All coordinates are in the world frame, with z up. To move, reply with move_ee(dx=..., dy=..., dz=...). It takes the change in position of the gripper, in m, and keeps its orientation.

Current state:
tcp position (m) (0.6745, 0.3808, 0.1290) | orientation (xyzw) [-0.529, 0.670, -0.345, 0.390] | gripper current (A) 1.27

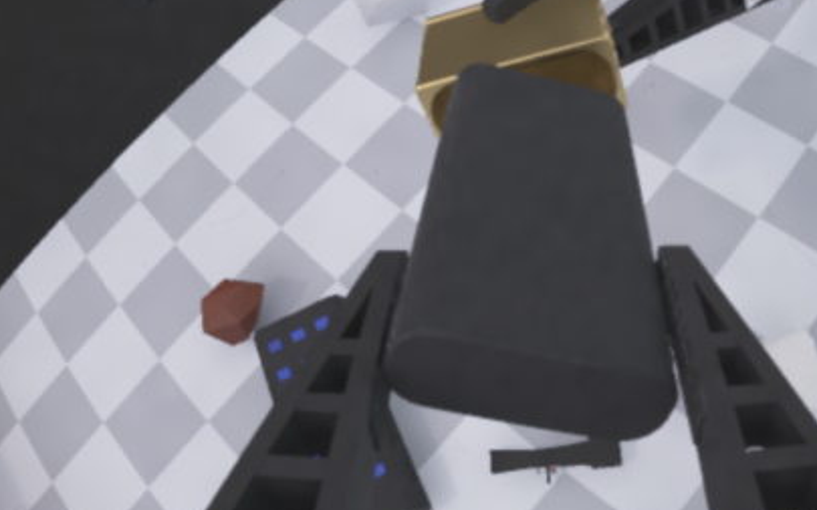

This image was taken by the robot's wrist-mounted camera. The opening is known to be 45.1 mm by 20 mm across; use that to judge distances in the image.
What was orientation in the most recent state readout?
[-0.529, 0.670, -0.345, 0.390]
